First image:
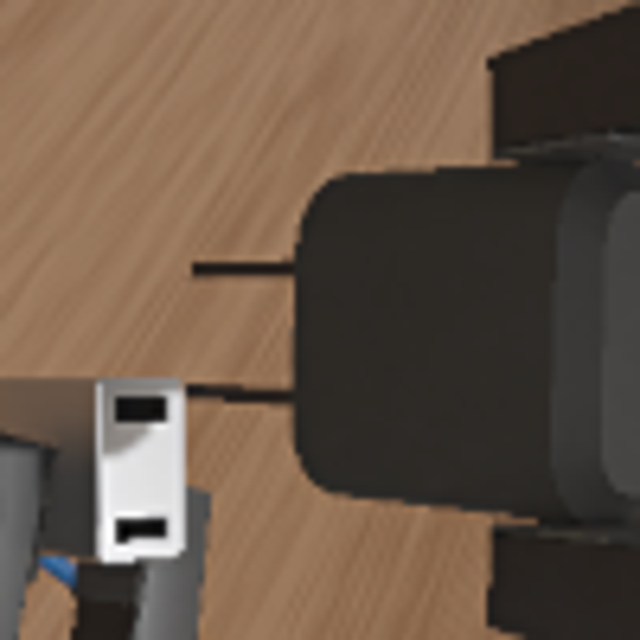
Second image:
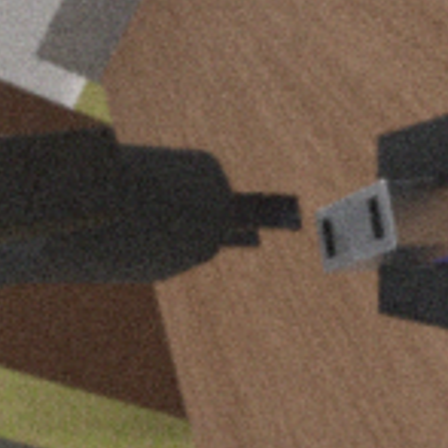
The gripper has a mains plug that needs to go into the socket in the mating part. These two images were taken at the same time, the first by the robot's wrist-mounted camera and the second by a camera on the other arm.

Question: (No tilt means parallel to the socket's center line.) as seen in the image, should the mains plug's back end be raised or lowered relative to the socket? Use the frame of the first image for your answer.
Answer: it should be raised.

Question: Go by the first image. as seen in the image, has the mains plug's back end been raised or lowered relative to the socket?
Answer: it's been lowered.

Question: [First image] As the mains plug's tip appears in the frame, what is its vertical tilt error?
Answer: Tip tilted up

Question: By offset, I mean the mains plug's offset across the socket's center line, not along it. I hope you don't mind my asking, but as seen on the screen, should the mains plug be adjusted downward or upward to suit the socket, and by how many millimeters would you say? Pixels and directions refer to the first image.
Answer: Downward, 14.6 mm

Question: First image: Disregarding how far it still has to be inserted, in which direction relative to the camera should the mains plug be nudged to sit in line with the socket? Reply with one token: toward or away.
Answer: toward
